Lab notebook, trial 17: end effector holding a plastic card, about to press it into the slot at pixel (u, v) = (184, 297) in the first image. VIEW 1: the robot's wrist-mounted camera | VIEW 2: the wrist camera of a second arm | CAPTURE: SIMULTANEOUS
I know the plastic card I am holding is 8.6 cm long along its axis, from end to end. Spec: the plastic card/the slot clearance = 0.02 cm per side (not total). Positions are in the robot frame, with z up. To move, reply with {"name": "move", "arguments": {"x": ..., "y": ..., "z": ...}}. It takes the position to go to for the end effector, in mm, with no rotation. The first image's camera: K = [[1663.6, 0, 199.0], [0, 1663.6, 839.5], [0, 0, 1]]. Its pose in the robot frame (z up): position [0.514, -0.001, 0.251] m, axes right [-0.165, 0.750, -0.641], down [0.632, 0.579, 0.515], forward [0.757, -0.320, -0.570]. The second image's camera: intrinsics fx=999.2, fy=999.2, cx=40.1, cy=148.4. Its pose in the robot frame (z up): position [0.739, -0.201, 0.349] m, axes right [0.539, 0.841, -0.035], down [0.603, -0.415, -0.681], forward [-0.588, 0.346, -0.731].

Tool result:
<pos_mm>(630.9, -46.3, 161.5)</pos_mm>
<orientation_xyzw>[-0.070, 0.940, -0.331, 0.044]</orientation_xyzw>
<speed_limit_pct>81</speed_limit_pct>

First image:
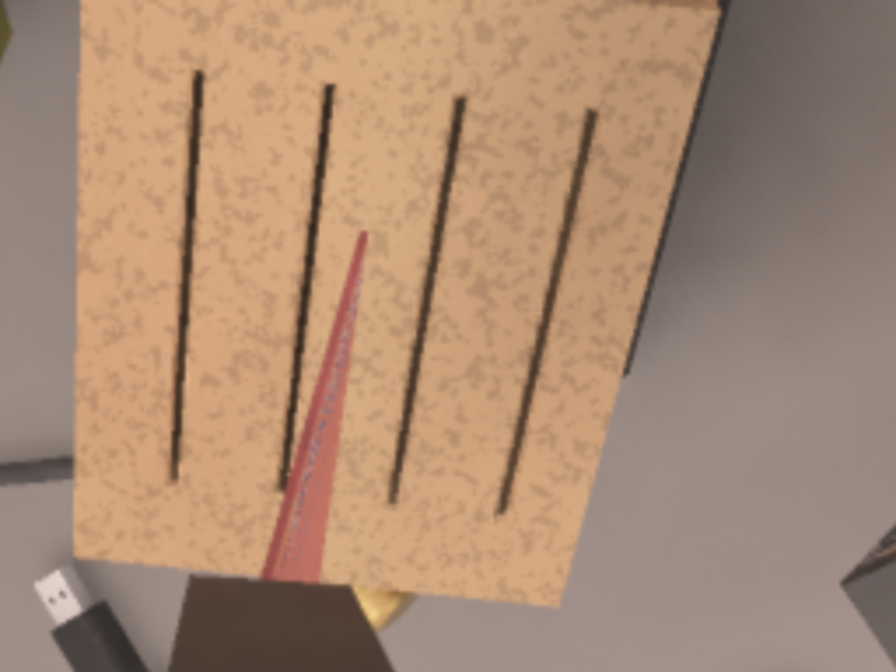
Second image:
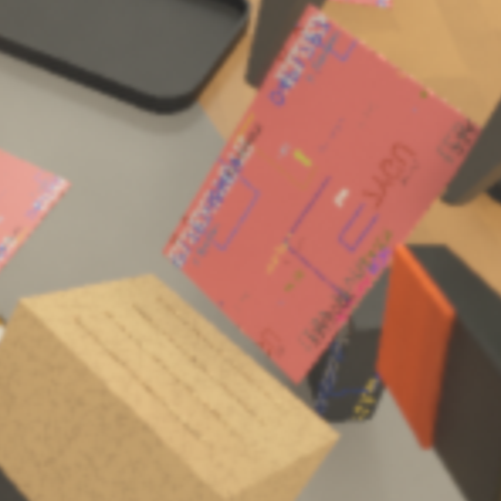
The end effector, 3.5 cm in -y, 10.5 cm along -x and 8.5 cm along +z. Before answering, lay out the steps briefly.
Now at (630.9, -46.3, 161.5)
Move by (-105.0, -35.0, 85.0)
x: 630.9 - 105.0 = 525.9
y: -46.3 - 35.0 = -81.3
z: 161.5 + 85.0 = 246.5
So: {"name": "move", "arguments": {"x": 525.9, "y": -81.3, "z": 246.5}}
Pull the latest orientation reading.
[-0.070, 0.940, -0.331, 0.044]
